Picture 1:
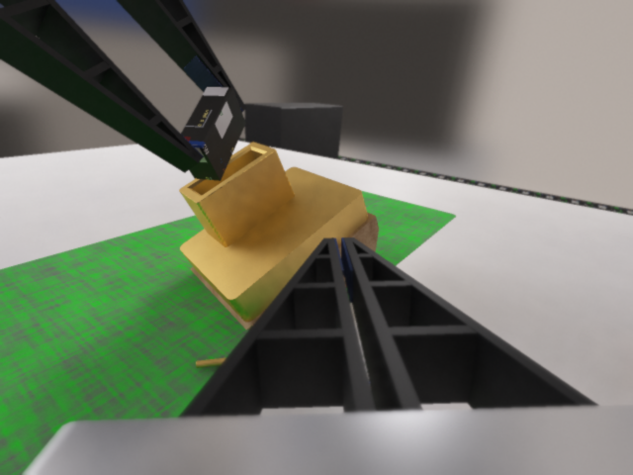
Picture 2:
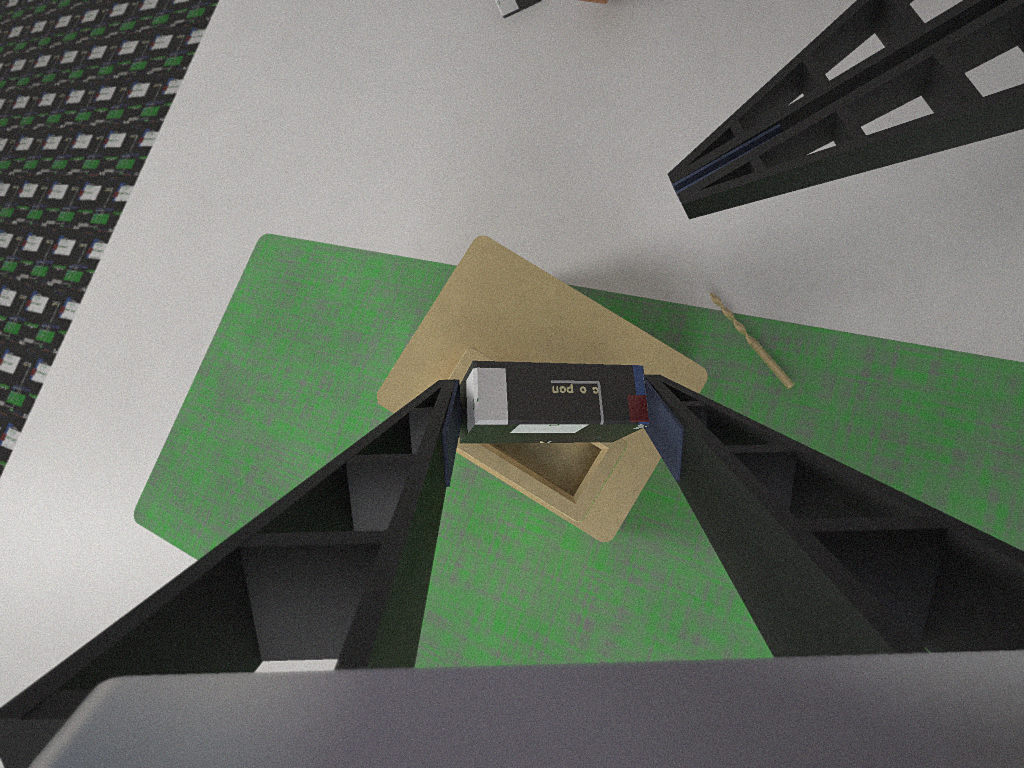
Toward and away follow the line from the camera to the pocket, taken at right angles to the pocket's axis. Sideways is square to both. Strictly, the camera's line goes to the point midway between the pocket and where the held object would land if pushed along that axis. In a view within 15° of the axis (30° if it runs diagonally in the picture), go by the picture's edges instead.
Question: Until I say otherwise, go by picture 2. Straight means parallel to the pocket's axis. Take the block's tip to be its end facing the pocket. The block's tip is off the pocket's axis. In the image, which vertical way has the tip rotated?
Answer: Down
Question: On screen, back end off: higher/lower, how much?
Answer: Higher, 14°
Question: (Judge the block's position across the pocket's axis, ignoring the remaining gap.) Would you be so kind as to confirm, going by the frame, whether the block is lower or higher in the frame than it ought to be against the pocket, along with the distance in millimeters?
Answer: Higher, 6.2 mm
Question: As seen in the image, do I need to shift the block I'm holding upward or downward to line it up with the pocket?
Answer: downward
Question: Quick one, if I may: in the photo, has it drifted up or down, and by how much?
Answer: Up, 6.2 mm
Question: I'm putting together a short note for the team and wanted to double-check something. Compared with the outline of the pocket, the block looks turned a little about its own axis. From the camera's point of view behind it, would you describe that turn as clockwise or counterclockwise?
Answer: Counterclockwise
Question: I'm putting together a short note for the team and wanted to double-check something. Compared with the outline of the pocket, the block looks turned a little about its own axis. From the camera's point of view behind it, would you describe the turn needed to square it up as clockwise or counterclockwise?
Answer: Clockwise
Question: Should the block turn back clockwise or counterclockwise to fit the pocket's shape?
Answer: clockwise
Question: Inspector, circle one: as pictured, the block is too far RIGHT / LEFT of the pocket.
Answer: Right
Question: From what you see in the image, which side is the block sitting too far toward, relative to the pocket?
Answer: The right
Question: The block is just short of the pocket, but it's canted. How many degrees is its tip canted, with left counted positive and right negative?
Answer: +14°
